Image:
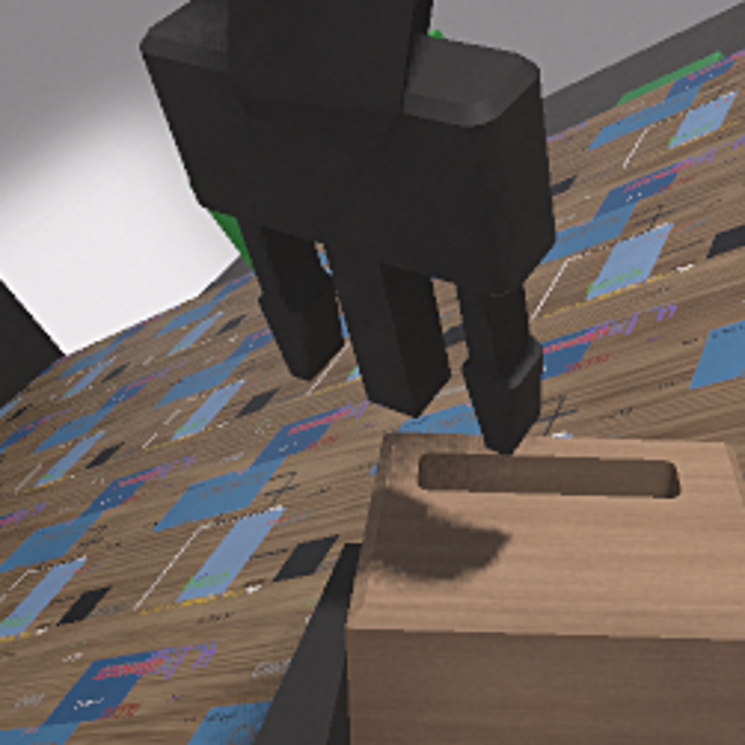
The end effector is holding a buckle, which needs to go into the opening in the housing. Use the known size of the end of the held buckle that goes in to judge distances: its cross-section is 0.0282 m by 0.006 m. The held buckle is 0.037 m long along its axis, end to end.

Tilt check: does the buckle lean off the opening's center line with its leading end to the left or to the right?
Right

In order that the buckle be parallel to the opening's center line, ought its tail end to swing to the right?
Yes
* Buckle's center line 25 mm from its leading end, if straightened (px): [410, 138]

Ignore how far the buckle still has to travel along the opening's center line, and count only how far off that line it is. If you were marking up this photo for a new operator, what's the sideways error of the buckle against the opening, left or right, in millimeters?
Left, 14.5 mm
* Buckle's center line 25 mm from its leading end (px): [357, 175]

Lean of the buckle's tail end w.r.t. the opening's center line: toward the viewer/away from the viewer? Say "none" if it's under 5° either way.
Toward

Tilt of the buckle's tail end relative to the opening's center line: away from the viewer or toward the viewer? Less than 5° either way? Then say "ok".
Toward

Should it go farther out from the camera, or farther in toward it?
Farther out from the camera, 12.3 mm.

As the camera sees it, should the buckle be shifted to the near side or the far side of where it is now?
the far side

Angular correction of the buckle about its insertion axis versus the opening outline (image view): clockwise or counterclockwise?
counterclockwise

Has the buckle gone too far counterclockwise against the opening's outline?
No
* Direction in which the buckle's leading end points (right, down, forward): [0.10, 0.73, 0.67]
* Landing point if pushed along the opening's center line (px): [411, 541]
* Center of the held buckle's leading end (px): [411, 392]
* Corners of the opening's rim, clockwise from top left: [420, 451], [674, 460], [683, 498], [415, 490]
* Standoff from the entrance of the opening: 17.8 mm
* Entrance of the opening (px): [548, 474]
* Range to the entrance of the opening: 12.3 cm
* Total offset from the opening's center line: 19.0 mm
